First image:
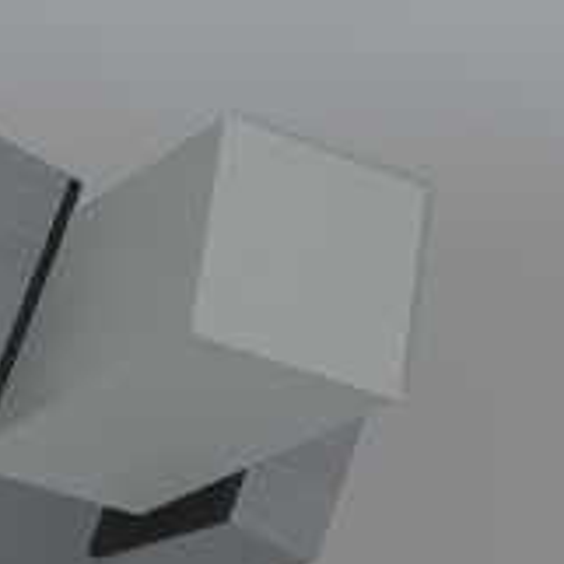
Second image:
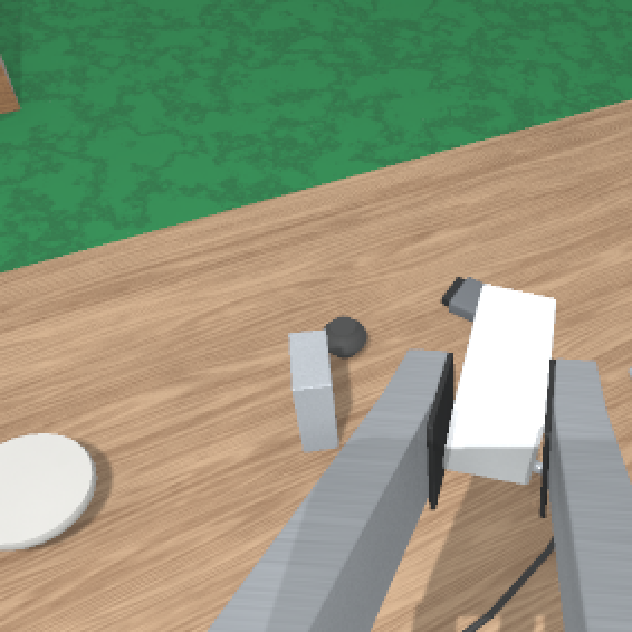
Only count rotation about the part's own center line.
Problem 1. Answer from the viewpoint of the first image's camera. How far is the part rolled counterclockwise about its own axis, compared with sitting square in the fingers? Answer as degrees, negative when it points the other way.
10

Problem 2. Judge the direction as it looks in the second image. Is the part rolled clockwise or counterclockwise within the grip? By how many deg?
clockwise, 10°
